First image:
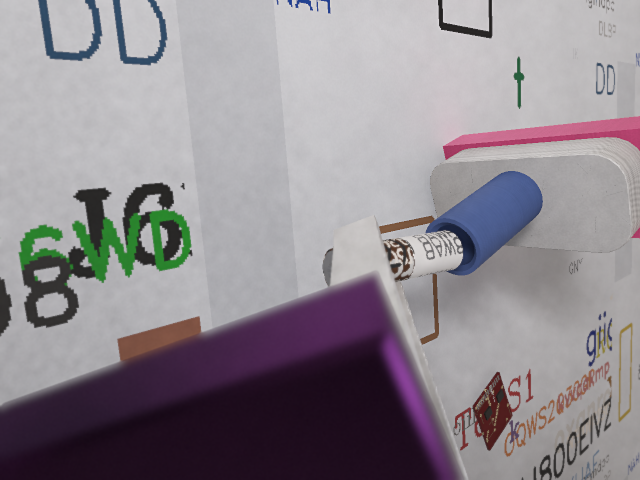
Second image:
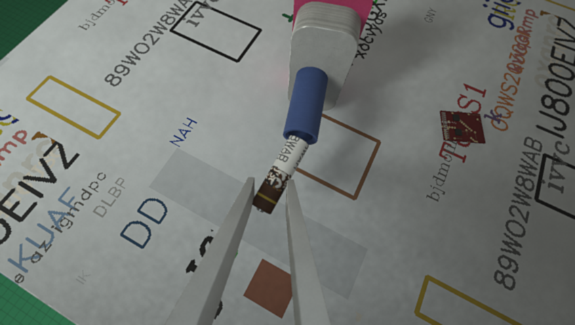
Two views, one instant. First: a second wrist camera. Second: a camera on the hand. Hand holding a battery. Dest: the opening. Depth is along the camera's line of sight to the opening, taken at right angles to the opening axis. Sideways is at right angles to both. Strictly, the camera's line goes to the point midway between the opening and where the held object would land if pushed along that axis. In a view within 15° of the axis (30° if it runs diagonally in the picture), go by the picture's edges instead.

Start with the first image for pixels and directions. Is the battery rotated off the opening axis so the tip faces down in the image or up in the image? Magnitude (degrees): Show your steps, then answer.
Tip at [448, 250]
20 mm back along its center line: [407, 257]
If it were straight, that would be at [415, 276]
The difference has a component of 19.4 px up in the image
At about 3.0 px/mm, that's 19.4 / 3.0 = 6.5 mm
Its tail end leans asin(6.5 / 20) = 19° that way, so its tip points down in the image
Answer: down, 19°
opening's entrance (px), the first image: [451, 247]
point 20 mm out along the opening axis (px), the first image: [419, 273]
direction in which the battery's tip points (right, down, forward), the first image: [0.83, -0.12, 0.54]
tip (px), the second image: [299, 141]
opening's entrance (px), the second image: [300, 137]
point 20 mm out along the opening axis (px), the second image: [294, 166]
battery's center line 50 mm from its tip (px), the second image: [260, 209]
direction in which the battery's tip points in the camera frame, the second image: [0.49, -0.86, 0.16]
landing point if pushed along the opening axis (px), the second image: [300, 137]
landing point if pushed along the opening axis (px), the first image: [451, 247]
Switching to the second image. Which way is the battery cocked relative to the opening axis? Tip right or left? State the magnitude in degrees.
right, 18°
